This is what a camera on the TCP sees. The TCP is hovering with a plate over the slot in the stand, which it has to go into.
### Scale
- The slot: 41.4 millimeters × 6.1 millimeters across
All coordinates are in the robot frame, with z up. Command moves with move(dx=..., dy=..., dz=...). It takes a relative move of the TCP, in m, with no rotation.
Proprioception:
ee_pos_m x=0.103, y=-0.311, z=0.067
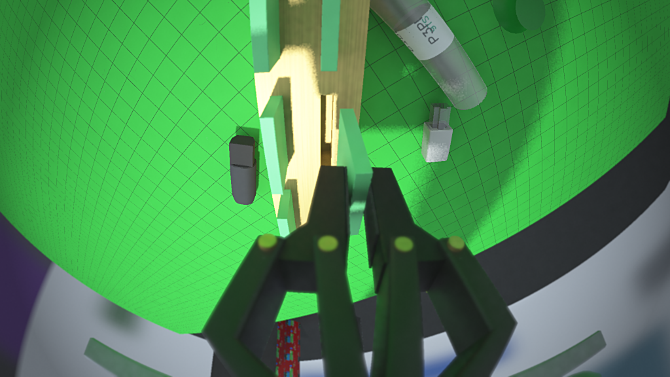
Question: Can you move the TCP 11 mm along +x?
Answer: move(dx=0.011, dy=0.000, dz=0.000)
